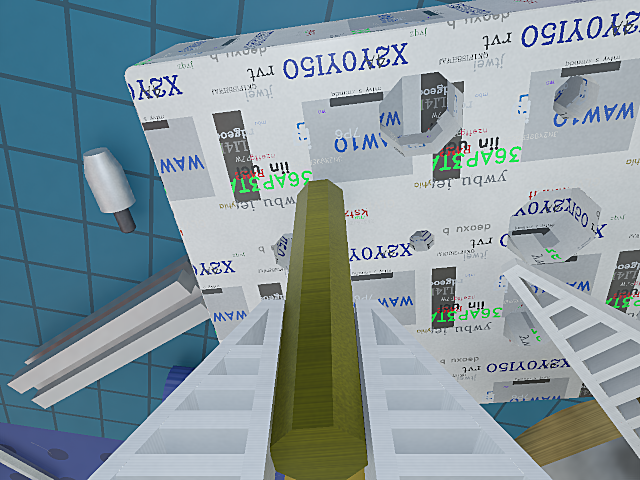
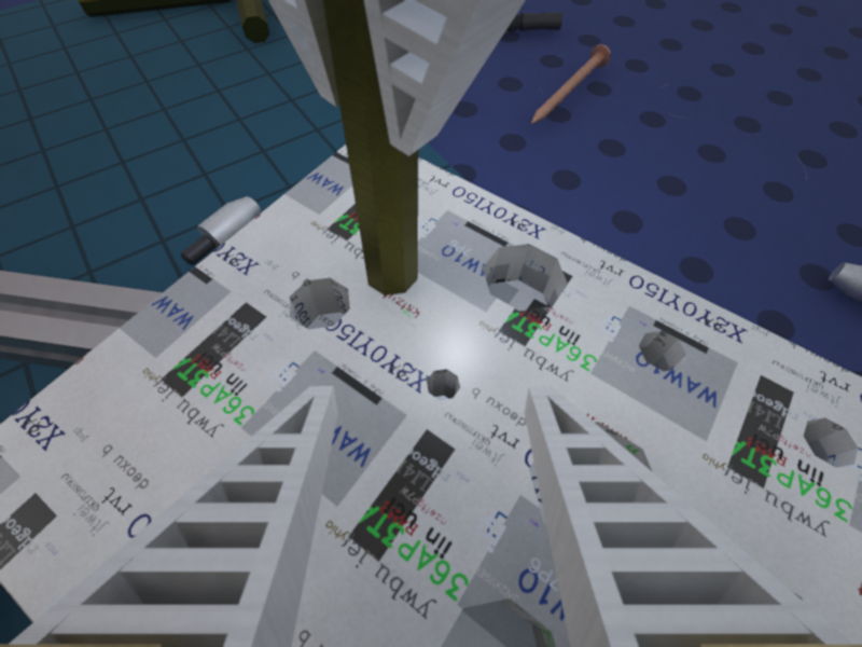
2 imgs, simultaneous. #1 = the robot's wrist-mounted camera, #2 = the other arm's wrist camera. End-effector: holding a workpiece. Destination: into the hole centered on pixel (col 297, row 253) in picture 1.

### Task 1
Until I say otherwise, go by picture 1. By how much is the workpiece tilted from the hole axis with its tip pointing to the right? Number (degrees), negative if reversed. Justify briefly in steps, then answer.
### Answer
Tip at (321, 200)
50 mm back along its center line: (320, 330)
If it were straight, that would be at (314, 330)
The difference has a component of 5.5 px to the right
At about 5.67 px/mm, that's 5.5 / 5.67 = 1.0 mm
Its rear end leans asin(1.0 / 50) = 1° that way, so its tip points to the left
Answer: -1
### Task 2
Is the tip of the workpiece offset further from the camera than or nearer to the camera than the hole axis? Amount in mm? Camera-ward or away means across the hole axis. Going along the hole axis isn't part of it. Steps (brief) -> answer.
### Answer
Picture 1: tip at (321, 200), hole at (297, 253)
Picture 2: tip at (391, 274), hole at (319, 302)
Let g be the gap along the axis, d the offset away from picture 1's camera, and s the offset to the right in picture 1
s ≈ 5.2 mm
In picture 1 it looks -15.0 mm out along the axis: 0.56 g + 0.83 d - 0.03 s = -15.0
In picture 2 it looks 1.1 mm out along the axis: 0.58 g - 0.26 d - 0.77 s = 1.1
Solving: g = 0.6 mm, d = -18.3 mm
Answer: 18.3 mm nearer
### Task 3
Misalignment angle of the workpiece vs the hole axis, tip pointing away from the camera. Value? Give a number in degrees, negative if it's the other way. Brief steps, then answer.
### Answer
Tip at (321, 200)
50 mm back along its center line: (320, 330)
If it were straight, that would be at (314, 330)
The difference has a component of 0.6 px nearer to the camera
At about 4.16 px/mm, that's 0.6 / 4.16 = 0.1 mm
Its rear end leans asin(0.1 / 50) = 0° that way
Answer: 0
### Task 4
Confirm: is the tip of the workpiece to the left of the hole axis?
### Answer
No
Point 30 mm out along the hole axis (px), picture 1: (289, 323)
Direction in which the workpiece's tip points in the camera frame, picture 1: [0.01, -0.53, 0.85]
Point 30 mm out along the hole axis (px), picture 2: (287, 214)
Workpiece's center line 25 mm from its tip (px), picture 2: (386, 201)
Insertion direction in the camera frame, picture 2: [-0.02, 0.51, 0.86]
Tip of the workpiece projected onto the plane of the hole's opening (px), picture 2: (391, 275)
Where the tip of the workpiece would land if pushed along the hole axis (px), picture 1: (321, 199)
